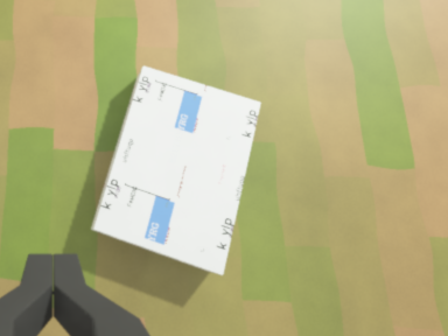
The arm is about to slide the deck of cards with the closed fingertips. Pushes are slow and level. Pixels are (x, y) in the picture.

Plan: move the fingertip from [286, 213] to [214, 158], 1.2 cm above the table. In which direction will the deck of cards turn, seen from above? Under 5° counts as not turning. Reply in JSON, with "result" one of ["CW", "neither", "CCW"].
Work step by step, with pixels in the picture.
In the picture, it goes mostly left.
The center of mass is at [175, 165].
The push's line passes above the center of mass.
Pushing left, above the center of mass, turns it counterclockwise.
Answer: {"result": "CCW"}
